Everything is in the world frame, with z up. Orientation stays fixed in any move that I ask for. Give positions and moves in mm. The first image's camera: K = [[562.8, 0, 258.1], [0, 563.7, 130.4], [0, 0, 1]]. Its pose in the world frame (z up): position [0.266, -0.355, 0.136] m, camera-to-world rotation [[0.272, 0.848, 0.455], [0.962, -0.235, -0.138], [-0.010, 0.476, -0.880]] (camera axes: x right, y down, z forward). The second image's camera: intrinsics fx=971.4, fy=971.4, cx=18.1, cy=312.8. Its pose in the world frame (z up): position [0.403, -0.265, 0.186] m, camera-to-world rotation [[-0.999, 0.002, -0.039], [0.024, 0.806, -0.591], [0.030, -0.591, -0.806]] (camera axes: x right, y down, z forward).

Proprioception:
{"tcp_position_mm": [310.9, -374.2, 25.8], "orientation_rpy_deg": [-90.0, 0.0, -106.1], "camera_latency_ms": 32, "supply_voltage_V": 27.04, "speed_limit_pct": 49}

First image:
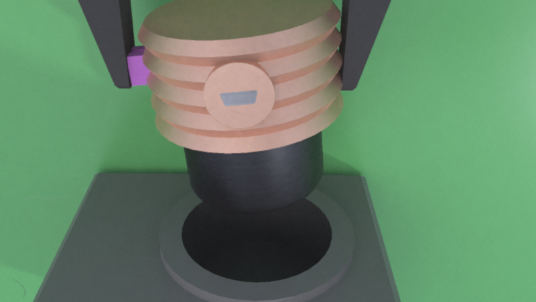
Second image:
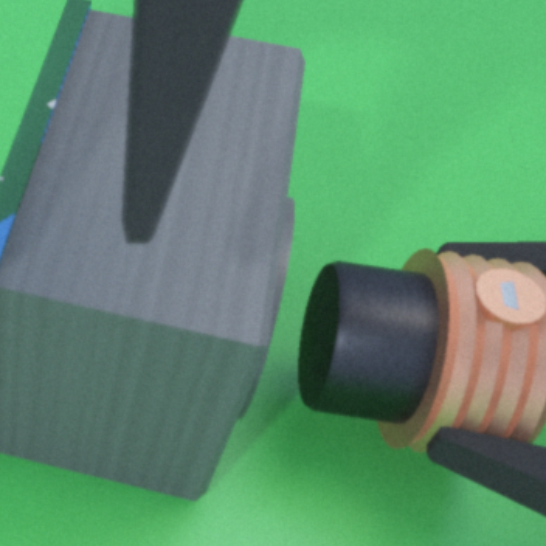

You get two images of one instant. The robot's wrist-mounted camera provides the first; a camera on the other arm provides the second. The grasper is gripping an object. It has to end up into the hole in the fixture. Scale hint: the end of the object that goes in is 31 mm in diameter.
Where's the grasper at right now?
[310.9, -374.2, 25.8]
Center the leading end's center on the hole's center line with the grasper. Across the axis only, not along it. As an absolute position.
[310.9, -374.2, 30.2]
